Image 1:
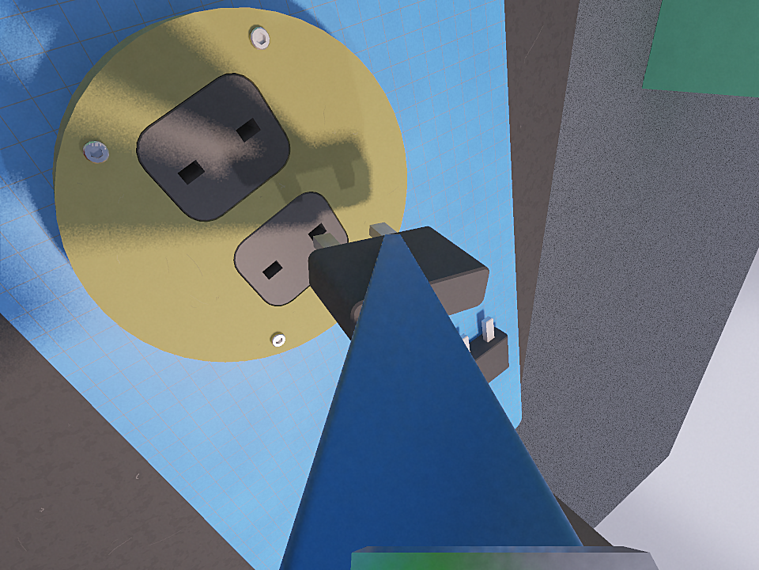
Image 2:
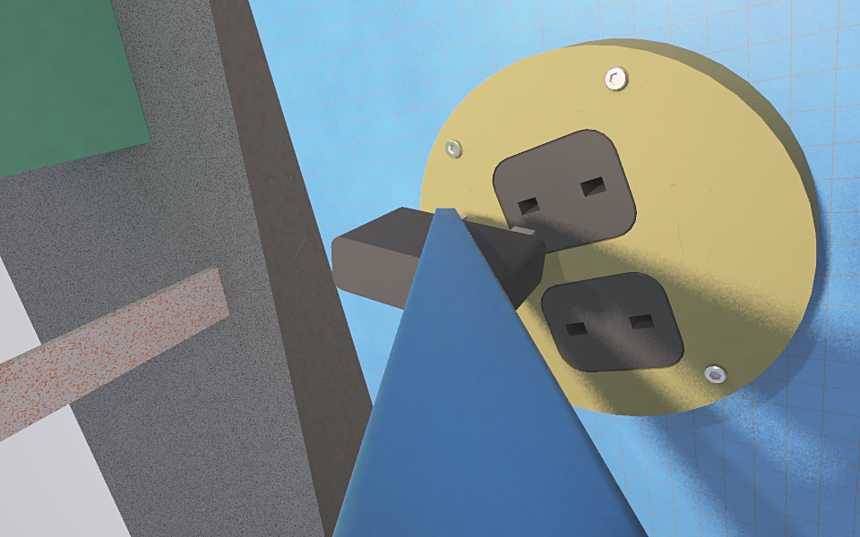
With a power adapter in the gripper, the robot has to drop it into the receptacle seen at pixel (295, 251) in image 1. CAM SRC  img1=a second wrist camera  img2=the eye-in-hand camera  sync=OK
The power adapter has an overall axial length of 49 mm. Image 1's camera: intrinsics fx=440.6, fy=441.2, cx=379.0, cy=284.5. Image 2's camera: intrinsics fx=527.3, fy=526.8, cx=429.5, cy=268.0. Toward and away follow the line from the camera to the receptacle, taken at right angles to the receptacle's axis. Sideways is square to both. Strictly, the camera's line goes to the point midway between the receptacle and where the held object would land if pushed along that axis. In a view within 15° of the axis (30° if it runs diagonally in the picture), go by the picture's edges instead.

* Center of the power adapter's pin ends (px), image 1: (349, 233)
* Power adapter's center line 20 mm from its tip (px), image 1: (376, 258)
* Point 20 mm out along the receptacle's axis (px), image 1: (320, 271)
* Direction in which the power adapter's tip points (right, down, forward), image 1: [-0.48, -0.50, 0.72]
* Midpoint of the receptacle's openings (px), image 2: (559, 197)
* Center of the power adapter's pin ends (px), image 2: (490, 226)
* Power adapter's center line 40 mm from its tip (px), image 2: (427, 271)
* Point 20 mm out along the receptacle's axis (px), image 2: (531, 218)
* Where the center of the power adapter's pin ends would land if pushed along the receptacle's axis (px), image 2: (511, 211)
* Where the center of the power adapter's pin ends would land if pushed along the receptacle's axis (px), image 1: (330, 221)

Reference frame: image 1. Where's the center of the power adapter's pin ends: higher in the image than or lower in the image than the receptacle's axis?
Higher

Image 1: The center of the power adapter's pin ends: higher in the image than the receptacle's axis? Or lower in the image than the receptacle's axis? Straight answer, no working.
Higher

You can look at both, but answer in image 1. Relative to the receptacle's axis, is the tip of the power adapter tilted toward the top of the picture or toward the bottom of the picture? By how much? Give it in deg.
Up, 7°

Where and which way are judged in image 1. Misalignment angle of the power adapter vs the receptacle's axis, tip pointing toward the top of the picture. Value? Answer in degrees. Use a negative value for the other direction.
+7

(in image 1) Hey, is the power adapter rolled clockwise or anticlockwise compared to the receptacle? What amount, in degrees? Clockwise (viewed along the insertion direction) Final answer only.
Clockwise, 28°

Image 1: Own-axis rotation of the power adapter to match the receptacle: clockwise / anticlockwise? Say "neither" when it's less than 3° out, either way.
Anticlockwise

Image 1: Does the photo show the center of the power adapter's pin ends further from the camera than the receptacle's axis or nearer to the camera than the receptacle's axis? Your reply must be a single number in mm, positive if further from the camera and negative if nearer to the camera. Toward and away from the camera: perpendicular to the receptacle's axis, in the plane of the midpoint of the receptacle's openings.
+5

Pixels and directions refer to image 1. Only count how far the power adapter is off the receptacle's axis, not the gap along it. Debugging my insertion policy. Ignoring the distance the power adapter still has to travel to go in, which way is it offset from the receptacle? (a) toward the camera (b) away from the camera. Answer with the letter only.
b

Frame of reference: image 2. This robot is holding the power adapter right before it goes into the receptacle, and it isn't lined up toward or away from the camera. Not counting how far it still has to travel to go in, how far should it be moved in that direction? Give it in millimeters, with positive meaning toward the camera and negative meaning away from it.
+17 mm

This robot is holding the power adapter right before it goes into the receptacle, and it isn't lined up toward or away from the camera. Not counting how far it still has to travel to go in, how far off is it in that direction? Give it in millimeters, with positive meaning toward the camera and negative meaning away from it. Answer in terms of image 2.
-17 mm
